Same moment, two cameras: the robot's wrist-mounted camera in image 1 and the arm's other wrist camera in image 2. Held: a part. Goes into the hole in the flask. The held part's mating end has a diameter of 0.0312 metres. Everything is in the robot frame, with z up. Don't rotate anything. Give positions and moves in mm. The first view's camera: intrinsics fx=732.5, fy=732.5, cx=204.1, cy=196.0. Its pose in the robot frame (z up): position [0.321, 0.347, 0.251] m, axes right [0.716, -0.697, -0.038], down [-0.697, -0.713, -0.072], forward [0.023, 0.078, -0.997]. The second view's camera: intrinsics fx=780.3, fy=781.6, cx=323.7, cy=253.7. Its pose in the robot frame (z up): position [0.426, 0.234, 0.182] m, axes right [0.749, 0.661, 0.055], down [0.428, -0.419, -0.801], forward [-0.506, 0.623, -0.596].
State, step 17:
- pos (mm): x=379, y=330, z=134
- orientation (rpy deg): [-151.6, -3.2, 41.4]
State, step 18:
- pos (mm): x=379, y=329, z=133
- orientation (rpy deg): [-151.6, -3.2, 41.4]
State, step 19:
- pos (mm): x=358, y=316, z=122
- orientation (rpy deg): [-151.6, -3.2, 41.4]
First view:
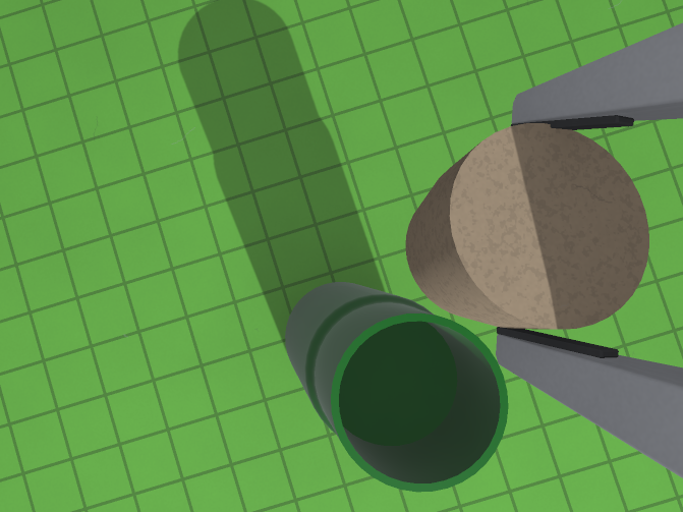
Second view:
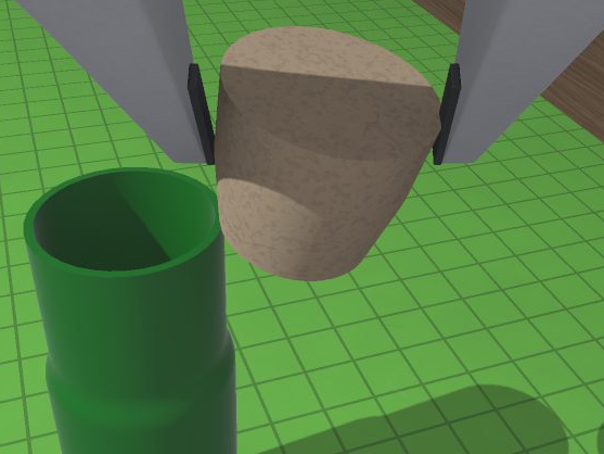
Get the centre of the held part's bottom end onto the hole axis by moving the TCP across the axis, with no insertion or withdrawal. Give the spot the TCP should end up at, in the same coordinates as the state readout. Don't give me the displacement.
x=331, y=301, z=122
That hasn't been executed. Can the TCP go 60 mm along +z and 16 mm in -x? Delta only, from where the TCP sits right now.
x=-16, y=0, z=60
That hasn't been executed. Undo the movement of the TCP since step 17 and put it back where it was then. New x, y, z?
x=379, y=330, z=134
